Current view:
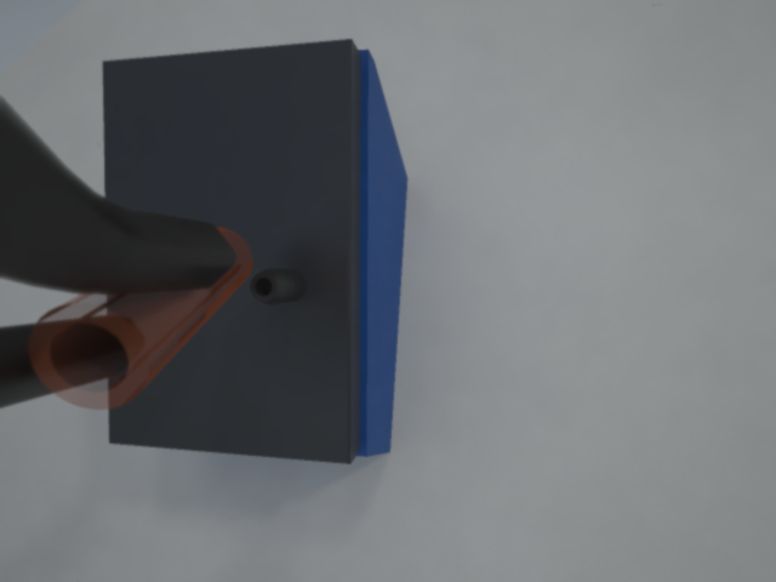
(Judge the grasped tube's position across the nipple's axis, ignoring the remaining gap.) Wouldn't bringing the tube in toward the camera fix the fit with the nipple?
Yes

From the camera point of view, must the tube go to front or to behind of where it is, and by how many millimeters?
To front, 5.9 mm

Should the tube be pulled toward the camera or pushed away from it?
pulled

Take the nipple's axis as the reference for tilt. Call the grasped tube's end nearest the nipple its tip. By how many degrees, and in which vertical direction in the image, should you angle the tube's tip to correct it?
16° down

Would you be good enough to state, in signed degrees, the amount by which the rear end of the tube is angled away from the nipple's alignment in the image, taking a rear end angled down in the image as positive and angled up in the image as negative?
+16°

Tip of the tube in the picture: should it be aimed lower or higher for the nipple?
lower

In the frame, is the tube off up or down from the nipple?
up

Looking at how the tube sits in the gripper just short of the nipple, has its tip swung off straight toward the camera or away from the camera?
Its tip has swung 12° away from the camera.

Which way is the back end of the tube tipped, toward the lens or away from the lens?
Toward the lens

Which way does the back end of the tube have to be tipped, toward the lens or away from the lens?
Away from the lens
